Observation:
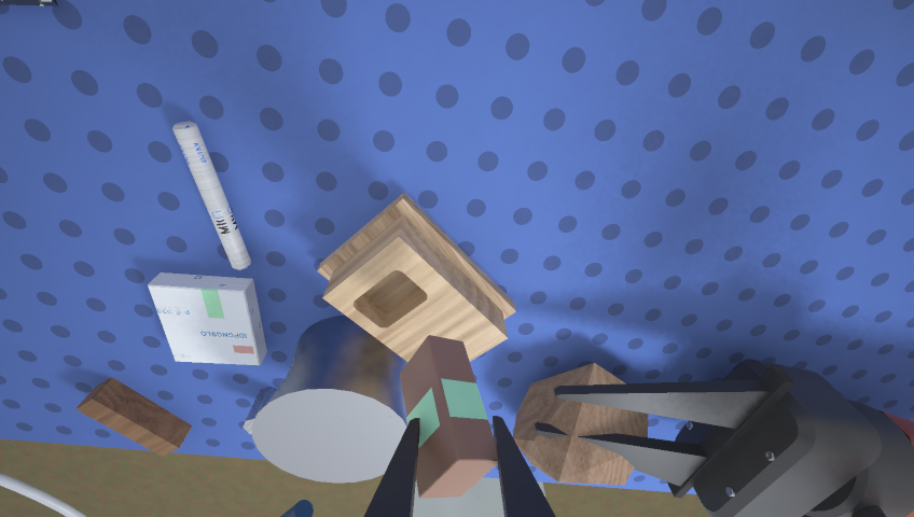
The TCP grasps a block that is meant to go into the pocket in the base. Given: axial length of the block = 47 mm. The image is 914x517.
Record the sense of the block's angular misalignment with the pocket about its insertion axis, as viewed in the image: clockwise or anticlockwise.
anticlockwise

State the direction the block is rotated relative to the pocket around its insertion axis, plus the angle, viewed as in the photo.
counterclockwise, 20°
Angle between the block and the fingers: 23°
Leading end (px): (431, 357)

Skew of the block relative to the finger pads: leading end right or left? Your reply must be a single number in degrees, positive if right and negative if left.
-12
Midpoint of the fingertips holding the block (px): (456, 421)

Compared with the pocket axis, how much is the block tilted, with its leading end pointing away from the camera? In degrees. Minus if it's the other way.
-7

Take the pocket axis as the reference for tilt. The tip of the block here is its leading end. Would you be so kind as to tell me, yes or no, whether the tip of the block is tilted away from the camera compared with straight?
No
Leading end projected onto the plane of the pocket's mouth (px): (432, 309)
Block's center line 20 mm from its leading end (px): (441, 402)

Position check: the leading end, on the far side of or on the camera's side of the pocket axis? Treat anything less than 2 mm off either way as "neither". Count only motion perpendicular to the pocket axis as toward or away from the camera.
Far side
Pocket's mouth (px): (390, 300)
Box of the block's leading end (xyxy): [398, 334, 464, 378]
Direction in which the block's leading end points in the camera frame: [-0.24, -0.63, 0.74]
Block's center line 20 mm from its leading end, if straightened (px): (430, 399)
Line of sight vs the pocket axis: 39°
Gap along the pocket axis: 30.3 mm

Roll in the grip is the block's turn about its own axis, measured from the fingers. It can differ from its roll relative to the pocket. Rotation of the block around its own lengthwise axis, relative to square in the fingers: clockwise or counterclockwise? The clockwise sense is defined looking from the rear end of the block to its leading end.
Clockwise

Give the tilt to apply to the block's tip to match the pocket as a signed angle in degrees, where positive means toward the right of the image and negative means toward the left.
+13°
